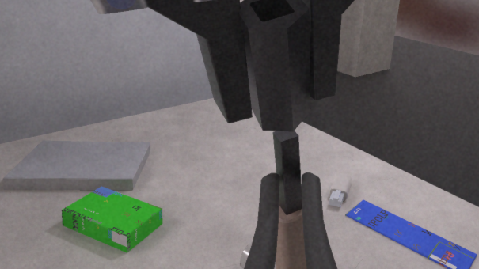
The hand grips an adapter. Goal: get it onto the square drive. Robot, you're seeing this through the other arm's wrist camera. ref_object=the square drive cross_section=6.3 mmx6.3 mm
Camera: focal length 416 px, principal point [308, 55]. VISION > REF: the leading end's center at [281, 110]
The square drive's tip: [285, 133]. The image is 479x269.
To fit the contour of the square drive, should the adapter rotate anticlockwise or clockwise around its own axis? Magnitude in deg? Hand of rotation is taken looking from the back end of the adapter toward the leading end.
3 deg anticlockwise
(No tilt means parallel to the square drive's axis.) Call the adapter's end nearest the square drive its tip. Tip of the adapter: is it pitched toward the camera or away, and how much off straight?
Away, 21°
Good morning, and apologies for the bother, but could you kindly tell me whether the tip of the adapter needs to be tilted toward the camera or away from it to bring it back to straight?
Toward
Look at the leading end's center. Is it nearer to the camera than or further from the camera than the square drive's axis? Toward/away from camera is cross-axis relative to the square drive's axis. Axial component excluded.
nearer
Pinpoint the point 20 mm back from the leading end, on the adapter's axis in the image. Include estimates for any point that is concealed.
[275, 48]
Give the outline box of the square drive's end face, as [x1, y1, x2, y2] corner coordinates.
[272, 126, 299, 141]
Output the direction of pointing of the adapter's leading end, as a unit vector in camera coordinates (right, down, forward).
[0.01, 0.73, 0.68]
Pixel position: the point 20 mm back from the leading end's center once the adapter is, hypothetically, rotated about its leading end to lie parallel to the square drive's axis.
[275, 31]
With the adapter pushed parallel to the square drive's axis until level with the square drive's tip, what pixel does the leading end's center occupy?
[286, 185]
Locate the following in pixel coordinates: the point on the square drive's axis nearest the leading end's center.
[281, 69]
